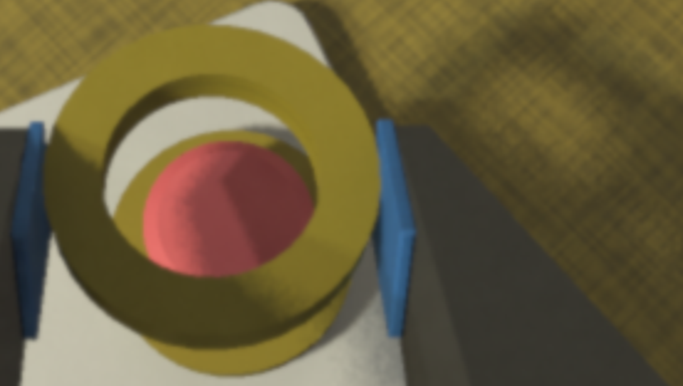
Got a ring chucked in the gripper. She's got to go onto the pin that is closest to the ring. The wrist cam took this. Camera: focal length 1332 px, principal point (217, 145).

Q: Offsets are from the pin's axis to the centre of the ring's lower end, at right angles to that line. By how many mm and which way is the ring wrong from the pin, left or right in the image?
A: 1 mm left
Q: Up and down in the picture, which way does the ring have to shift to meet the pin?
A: Up
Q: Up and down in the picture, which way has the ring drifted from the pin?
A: Down
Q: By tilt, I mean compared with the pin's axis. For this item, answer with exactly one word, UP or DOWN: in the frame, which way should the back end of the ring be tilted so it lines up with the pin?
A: DOWN
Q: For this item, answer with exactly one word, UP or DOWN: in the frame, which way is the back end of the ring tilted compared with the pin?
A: UP
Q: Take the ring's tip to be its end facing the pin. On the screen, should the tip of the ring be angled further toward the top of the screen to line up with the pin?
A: Yes
